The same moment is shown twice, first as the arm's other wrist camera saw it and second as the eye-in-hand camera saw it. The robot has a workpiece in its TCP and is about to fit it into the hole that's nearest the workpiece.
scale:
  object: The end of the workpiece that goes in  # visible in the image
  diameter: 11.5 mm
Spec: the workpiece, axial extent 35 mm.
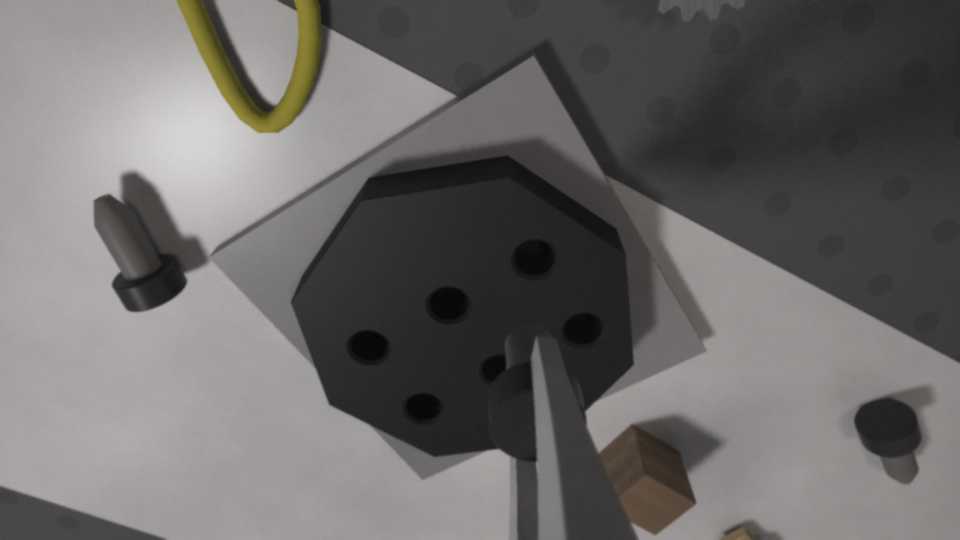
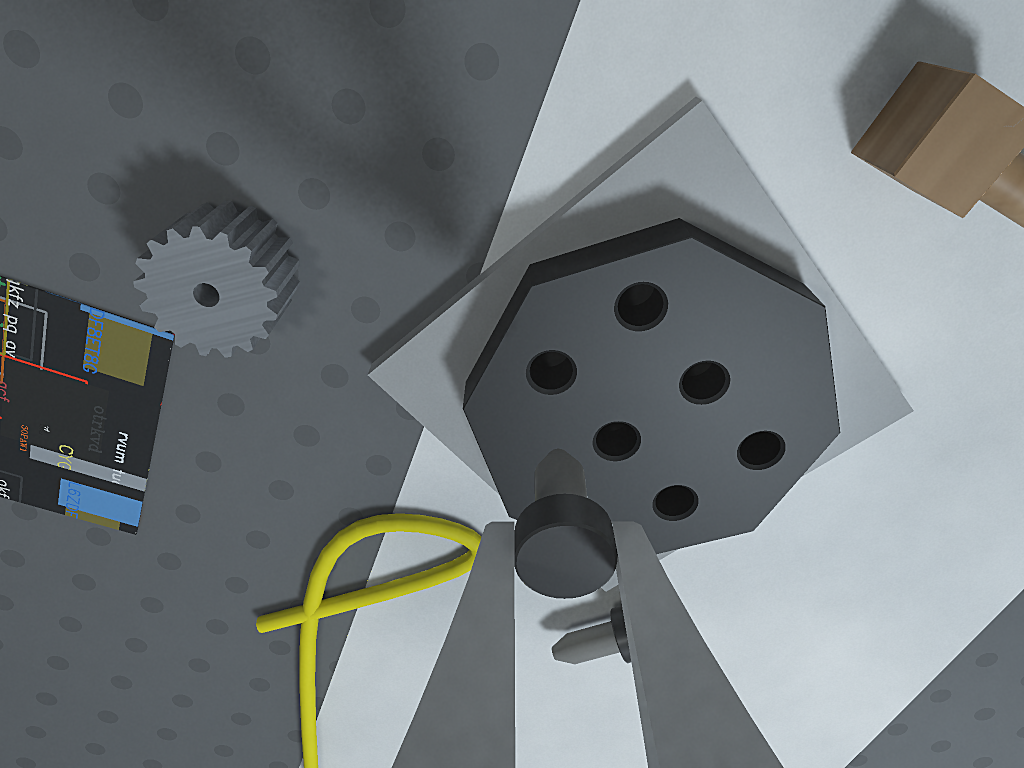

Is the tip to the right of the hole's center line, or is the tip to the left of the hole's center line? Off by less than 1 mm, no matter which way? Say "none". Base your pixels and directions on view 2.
none

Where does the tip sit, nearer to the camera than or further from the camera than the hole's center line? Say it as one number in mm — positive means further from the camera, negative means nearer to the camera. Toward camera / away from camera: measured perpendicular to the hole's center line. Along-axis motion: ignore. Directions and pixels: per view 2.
4

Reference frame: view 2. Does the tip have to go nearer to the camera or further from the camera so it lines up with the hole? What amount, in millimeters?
4 mm nearer

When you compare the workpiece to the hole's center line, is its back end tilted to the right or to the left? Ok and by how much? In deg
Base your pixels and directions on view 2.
1 degree left

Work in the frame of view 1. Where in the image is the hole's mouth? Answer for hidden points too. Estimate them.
(534, 260)

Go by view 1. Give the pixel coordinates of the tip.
(527, 327)

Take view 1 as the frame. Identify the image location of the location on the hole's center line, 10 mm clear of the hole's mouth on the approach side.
(537, 278)

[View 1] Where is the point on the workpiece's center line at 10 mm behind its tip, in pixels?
(530, 351)

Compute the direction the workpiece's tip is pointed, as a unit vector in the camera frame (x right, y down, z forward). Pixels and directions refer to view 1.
[0.00, -0.49, 0.87]

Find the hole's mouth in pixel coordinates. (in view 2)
(551, 372)

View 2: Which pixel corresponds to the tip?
(558, 457)

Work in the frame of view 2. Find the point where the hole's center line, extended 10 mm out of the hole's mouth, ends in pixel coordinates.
(553, 391)

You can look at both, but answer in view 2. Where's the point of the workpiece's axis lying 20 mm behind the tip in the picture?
(562, 512)

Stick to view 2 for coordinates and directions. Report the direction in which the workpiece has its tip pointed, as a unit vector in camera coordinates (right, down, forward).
[0.01, -0.50, 0.87]

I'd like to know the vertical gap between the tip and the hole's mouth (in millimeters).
34

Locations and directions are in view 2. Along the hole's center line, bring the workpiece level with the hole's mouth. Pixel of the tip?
(551, 385)

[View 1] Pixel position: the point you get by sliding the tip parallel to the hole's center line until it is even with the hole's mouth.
(521, 258)
